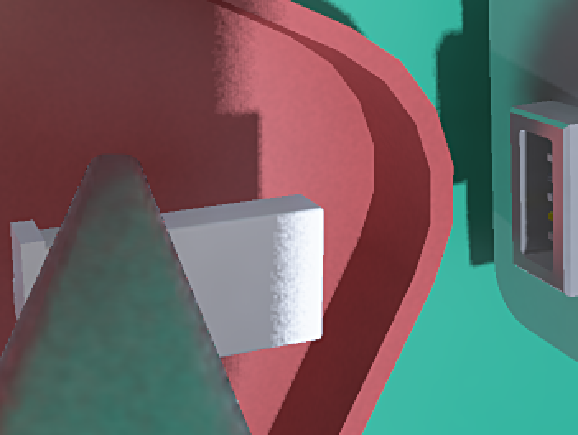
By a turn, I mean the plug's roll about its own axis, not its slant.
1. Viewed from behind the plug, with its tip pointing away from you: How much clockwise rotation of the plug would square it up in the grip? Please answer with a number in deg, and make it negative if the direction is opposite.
11
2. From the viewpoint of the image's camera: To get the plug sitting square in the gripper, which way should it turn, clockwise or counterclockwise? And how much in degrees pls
clockwise, 11 degrees
